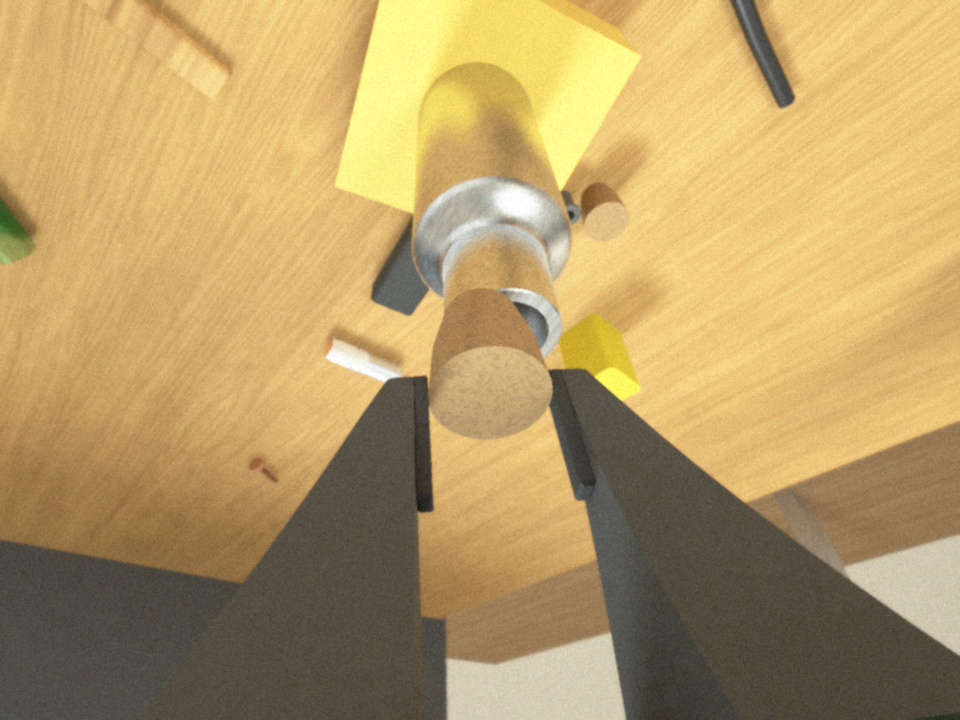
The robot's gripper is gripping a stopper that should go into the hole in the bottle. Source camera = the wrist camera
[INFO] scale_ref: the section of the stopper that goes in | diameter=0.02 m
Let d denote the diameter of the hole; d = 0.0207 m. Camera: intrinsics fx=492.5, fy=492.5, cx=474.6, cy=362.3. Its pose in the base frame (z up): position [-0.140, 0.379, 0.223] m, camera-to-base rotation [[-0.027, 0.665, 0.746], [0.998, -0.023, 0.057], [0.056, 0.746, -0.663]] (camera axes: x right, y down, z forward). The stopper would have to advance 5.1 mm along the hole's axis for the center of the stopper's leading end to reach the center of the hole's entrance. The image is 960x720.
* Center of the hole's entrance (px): [503, 335]
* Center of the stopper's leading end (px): [480, 320]
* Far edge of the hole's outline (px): [506, 364]
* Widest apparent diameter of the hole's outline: 91 px
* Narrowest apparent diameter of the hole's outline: 63 px
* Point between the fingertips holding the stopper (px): [487, 380]
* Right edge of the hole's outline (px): [548, 330]
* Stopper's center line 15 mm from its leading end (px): [486, 366]
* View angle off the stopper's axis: 34 degrees
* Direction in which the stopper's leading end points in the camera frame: [-0.06, -0.62, 0.78]
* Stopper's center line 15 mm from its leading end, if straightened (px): [485, 376]
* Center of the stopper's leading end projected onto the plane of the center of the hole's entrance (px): [479, 304]
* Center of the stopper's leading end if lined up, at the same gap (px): [505, 351]
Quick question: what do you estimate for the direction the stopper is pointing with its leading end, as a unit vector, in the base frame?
[0.17, 0.00, -0.98]
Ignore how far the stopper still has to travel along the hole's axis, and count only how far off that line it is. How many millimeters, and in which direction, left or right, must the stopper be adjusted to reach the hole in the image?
4.6 mm, right
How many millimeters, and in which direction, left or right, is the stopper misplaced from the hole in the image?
4.6 mm, left
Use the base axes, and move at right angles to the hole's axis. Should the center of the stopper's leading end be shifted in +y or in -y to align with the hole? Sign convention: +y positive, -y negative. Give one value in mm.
5.9
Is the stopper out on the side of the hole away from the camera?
No
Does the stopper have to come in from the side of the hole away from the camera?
No
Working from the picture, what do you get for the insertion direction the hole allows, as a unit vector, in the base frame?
[0.00, 0.00, -1.00]
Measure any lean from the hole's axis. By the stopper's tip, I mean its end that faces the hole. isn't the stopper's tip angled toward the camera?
no
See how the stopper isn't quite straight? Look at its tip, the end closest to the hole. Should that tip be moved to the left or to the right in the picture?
Right
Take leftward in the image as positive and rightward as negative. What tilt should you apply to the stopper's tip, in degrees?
-2°
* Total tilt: 10 degrees
